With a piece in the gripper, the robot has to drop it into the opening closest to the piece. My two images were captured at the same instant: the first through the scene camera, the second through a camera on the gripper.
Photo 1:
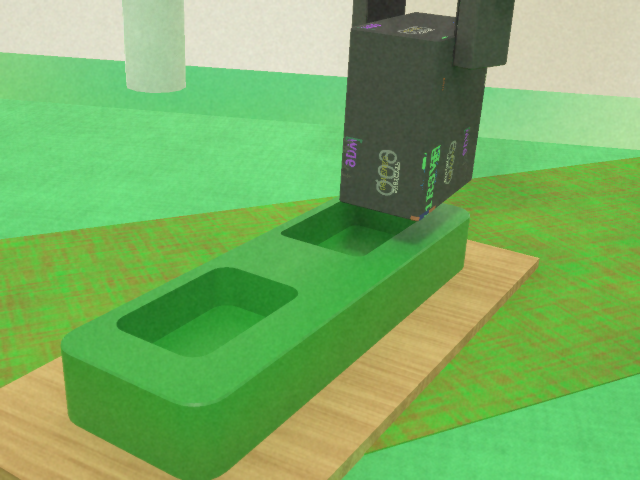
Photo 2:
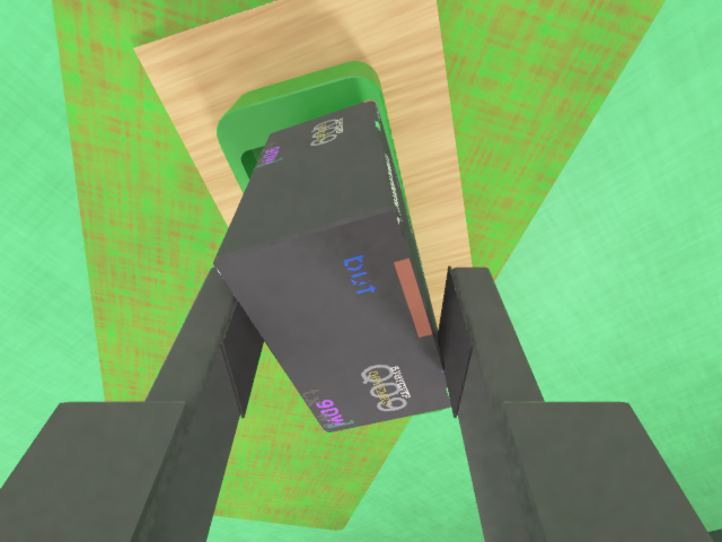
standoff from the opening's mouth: 15.4 mm
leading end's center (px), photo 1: [408, 190]
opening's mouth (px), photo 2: [317, 216]
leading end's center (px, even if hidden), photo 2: [350, 200]
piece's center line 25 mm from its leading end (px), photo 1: [414, 132]
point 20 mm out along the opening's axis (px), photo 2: [312, 243]
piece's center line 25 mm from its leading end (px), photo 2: [351, 239]
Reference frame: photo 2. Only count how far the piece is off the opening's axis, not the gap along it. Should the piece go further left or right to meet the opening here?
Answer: left
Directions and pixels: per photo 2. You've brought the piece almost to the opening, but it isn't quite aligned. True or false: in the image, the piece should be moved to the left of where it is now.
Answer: True
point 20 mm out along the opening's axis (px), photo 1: [360, 177]
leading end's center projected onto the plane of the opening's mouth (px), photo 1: [405, 224]
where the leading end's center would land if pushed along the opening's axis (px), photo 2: [351, 181]
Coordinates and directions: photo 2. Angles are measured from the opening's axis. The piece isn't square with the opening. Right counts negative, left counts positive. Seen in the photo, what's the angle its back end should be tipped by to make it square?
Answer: 2°
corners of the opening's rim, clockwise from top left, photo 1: [276, 233], [355, 193], [431, 211], [360, 258]
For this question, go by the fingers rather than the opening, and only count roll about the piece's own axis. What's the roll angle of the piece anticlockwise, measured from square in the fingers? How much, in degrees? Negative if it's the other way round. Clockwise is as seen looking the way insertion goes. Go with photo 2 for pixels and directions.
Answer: 18
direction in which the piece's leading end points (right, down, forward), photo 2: [-0.03, -0.60, 0.80]
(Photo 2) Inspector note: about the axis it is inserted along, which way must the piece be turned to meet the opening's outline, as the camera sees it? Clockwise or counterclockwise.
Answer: clockwise
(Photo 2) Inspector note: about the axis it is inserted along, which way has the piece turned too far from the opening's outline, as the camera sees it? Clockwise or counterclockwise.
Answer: counterclockwise
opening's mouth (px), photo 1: [357, 222]
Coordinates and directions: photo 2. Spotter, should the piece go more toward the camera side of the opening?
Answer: No
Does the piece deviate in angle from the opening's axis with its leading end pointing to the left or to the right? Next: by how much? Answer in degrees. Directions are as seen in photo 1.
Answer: left, 1°
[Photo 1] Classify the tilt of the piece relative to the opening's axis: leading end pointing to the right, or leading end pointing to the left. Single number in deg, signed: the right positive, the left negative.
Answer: -1
